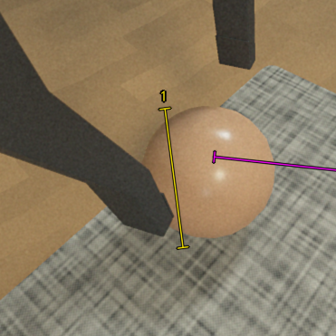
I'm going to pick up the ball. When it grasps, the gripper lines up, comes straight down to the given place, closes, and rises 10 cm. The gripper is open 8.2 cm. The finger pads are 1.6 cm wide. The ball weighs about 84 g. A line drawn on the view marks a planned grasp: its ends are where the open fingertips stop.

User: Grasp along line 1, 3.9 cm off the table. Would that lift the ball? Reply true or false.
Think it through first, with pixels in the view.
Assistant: Open fingertips: (164, 108) and (183, 247)
Way in: clear.
The fingers overlap it by 2.3 cm from their tips.
Width at the pads: 5.8 cm
Once gripped, the pads press on it about 20° from head-on.
Weight: about 84 g
Center of mass: (209, 171), 1.7 cm horizontally from the middle of where it's gripped
The pads can hold that.
Answer: true
